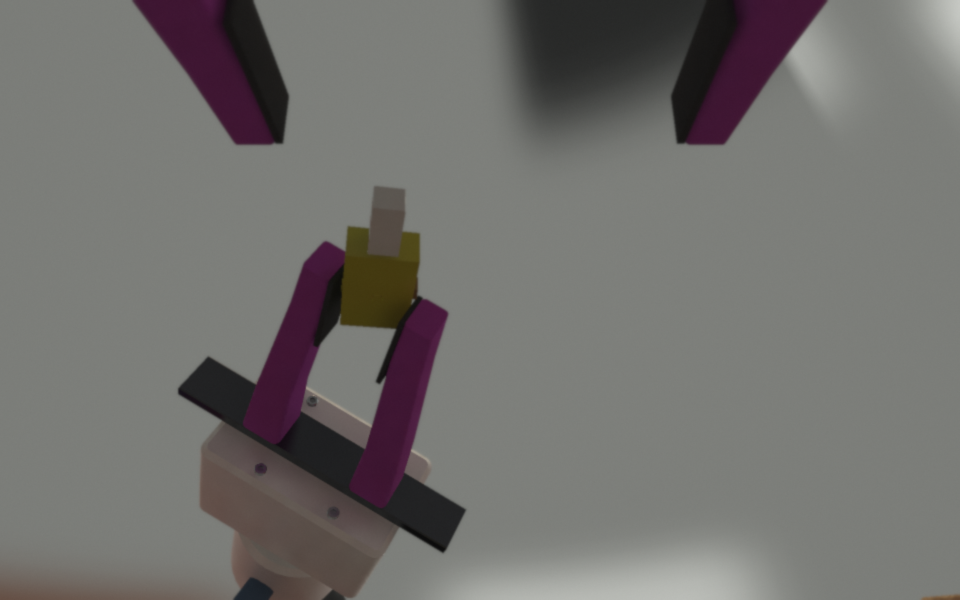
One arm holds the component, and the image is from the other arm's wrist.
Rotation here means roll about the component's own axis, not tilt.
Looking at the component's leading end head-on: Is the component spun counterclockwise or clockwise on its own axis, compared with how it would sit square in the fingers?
Counterclockwise

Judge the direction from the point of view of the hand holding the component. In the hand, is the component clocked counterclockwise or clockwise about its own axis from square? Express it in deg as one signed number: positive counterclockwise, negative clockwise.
-28

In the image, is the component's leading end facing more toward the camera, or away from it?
Toward
